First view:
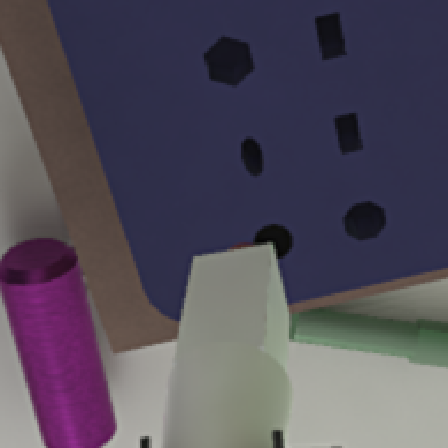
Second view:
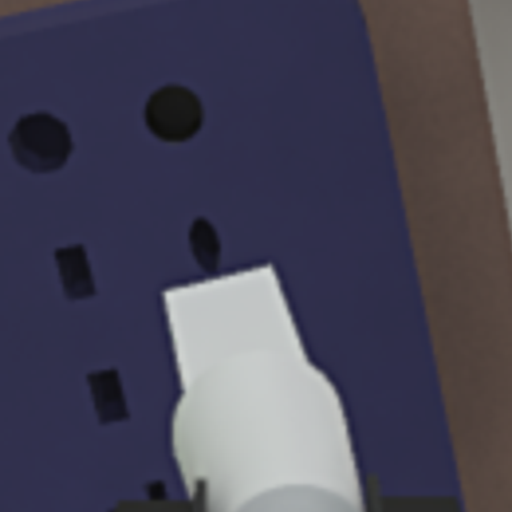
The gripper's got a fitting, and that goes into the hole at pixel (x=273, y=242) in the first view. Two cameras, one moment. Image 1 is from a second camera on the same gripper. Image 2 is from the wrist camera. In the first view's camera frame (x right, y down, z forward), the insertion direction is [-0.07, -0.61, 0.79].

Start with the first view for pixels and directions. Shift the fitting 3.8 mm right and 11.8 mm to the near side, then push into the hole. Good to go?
No. That move goes the wrong way. Swing the fitting's back end 7° right and 2° to the far side, pivoting on its leading end. Shift the fitting 3.8 mm right and 11.8 mm to the far side. Then slide it straight in.
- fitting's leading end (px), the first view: (245, 260)
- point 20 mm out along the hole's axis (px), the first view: (285, 320)
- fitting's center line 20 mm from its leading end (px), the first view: (234, 355)
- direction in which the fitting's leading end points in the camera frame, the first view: [0.05, -0.60, 0.80]
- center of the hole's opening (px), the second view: (173, 114)
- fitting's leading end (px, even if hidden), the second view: (223, 307)
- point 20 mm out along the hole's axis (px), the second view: (162, 166)
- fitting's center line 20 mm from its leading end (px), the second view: (248, 394)
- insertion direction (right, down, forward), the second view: [0.00, -0.35, 0.94]
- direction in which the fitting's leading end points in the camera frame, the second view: [-0.12, -0.37, 0.92]
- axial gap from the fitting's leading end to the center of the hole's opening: 24.3 mm
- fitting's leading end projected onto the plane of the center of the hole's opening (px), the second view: (229, 229)
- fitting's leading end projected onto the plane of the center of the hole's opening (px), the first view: (234, 168)
